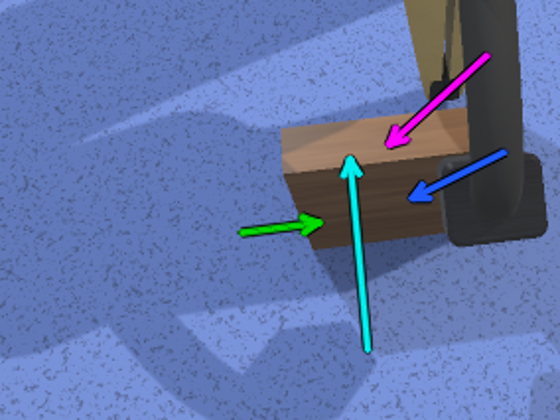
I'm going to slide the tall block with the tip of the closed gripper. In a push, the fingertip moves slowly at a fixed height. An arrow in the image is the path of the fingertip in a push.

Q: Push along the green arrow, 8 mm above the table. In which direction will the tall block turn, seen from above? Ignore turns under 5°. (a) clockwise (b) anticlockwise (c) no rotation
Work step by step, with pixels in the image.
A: The push goes from (242, 232) to (318, 222).
In the image, it goes mostly right.
The center of mass is at (389, 184). Projected to the push's height, it's at (392, 213).
The push's line passes through the center of mass.
Pushing right, through the center of mass, slides it with almost no turn.
Answer: c
